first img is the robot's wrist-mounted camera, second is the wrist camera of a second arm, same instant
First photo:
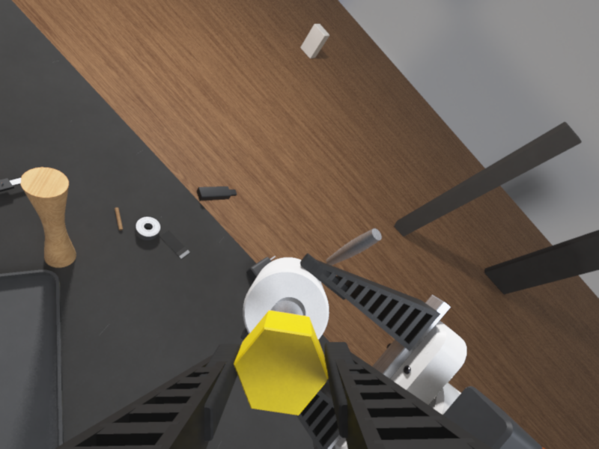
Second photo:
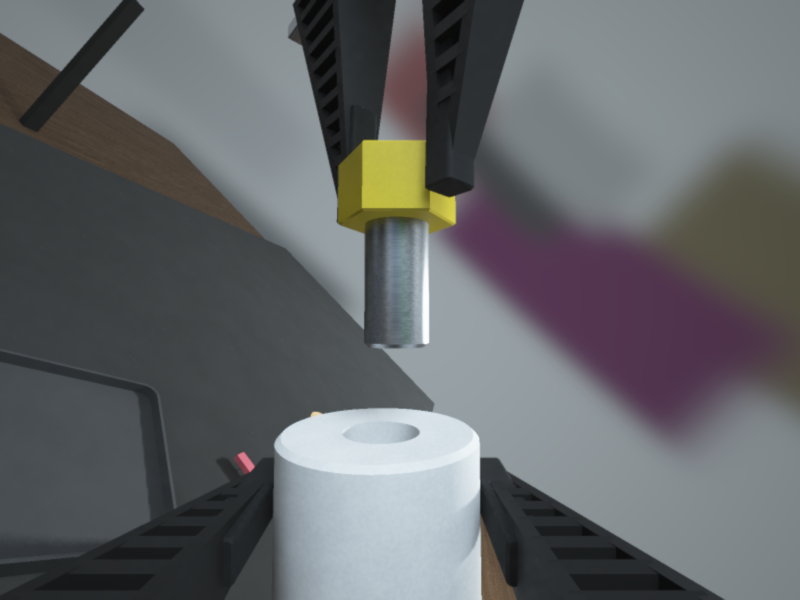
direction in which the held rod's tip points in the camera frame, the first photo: [-0.02, -0.04, 1.00]
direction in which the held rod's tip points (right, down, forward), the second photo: [0.00, 1.00, -0.06]
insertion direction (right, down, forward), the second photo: [0.00, 1.00, -0.06]
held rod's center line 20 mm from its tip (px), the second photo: (396, 270)
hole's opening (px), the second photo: (381, 431)
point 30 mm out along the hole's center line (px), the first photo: (287, 336)
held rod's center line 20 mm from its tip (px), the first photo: (284, 334)
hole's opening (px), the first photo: (289, 313)
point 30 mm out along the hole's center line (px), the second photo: (381, 309)
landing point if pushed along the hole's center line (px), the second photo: (396, 426)
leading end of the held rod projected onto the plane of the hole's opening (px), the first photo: (287, 303)
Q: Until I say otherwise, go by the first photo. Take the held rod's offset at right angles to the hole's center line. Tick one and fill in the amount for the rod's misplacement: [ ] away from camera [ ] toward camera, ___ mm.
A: Toward camera, 5.5 mm
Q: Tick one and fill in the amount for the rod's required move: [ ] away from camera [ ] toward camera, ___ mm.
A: Away from camera, 5.5 mm
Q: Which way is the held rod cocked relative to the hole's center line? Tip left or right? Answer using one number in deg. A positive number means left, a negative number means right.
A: 0.3
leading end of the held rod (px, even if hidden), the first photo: (286, 316)
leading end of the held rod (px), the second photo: (396, 346)
